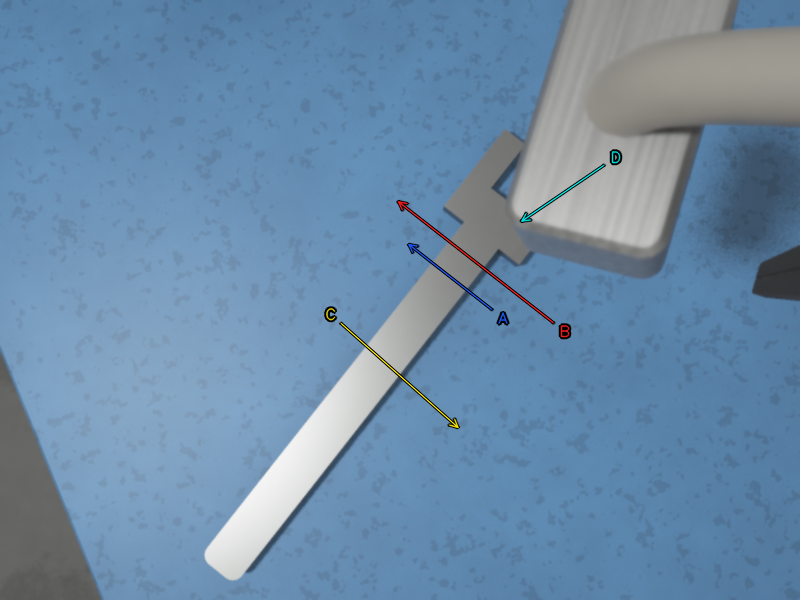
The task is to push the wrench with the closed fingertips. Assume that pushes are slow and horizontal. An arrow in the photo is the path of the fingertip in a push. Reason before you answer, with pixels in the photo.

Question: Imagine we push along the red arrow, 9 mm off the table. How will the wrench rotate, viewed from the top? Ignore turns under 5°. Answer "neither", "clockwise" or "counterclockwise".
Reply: Center of mass: (397, 342)
Path: (553, 322) to (398, 201)
Looking along the push, its line passes 58 mm right of the center of mass.
Pushing on the right turns it counterclockwise.
Answer: counterclockwise
